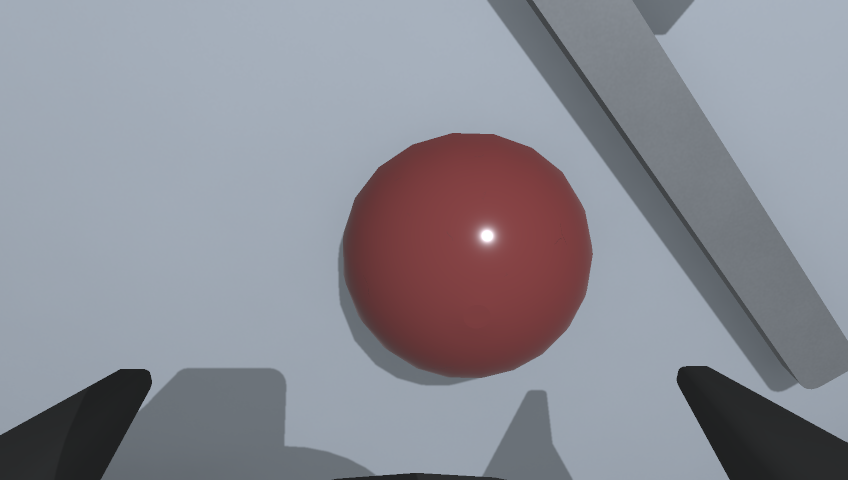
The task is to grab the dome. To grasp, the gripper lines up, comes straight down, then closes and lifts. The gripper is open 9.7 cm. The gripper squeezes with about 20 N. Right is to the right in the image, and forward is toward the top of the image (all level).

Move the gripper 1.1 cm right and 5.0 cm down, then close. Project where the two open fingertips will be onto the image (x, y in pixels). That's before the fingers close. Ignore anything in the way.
(271, 259) and (642, 258)

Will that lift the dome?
Yes
